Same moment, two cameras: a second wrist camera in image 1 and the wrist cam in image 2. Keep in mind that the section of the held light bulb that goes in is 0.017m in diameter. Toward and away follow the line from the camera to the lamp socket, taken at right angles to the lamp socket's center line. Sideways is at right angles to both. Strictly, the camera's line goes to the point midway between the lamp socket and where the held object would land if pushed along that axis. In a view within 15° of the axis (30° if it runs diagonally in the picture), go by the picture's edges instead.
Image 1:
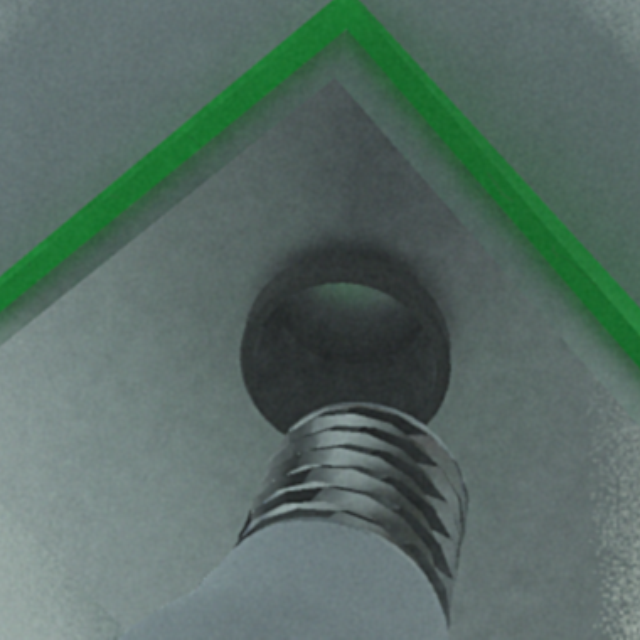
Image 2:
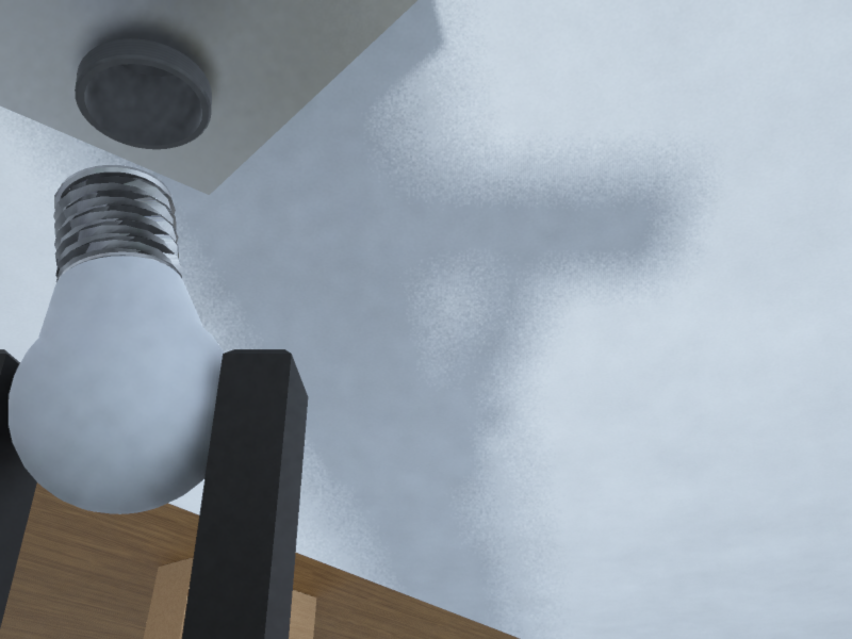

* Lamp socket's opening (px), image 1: (343, 366)
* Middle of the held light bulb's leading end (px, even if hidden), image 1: (368, 484)
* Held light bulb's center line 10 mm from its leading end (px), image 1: (346, 560)
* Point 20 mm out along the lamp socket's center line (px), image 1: (330, 483)
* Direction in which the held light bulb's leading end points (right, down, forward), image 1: [0.28, -0.31, 0.91]
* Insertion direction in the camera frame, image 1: [0.15, -0.31, 0.94]
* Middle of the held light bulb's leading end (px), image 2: (115, 200)
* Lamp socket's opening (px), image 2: (144, 107)
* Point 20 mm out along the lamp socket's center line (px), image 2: (137, 203)
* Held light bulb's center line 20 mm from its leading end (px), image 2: (122, 309)
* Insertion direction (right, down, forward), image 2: [-0.12, -0.87, 0.47]
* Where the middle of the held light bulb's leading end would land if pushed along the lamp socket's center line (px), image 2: (124, 108)
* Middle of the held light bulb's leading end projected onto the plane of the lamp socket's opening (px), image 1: (375, 372)
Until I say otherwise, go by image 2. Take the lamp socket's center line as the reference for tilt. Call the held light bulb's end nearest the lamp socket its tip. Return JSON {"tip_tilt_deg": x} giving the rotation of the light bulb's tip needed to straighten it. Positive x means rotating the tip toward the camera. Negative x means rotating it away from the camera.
{"tip_tilt_deg": 4}
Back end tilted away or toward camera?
toward
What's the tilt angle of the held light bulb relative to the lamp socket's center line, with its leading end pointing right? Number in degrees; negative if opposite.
-7
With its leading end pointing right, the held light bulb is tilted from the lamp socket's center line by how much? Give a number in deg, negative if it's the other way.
-7
